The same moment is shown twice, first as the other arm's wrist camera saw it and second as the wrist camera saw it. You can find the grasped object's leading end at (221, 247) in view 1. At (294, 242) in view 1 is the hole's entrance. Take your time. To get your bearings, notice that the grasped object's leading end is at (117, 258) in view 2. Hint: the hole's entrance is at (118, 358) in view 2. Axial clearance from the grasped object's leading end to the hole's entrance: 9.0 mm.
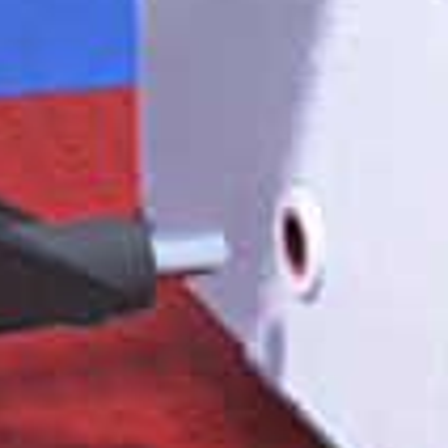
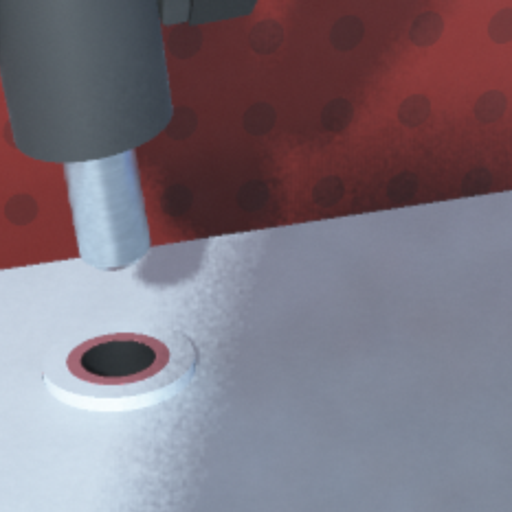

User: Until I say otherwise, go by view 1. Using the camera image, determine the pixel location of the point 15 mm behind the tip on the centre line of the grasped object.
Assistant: (102, 266)

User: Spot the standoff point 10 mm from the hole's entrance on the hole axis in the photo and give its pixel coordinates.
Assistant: (214, 254)

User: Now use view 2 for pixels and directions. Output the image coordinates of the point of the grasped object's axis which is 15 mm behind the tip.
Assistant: (83, 70)

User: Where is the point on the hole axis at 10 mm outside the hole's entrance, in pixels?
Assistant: (109, 244)

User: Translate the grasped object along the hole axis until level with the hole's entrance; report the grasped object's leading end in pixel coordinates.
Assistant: (124, 360)

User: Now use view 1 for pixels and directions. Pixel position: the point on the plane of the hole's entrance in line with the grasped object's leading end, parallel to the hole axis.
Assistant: (293, 237)

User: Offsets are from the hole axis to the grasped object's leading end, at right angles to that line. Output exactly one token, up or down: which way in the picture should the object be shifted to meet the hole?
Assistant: down

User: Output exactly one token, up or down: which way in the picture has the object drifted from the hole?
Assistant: up

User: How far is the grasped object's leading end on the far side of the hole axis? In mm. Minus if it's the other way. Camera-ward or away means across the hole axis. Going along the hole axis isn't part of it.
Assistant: 0

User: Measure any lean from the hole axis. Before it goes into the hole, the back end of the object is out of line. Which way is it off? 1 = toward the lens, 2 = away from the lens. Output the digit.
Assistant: 1

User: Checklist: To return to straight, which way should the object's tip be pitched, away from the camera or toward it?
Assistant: The tip should be pitched 6° toward the camera.

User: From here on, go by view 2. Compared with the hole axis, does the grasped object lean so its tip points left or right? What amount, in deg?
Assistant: Right, 5°

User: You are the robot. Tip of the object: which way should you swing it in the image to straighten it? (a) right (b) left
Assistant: b
